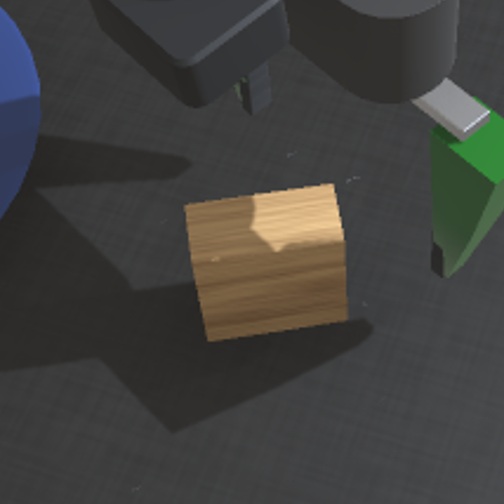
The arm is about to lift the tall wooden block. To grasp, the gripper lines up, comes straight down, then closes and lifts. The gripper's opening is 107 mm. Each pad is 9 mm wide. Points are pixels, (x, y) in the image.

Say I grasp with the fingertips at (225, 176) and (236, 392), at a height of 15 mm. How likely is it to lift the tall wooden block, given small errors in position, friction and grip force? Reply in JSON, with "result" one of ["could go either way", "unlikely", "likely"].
{"result": "likely"}
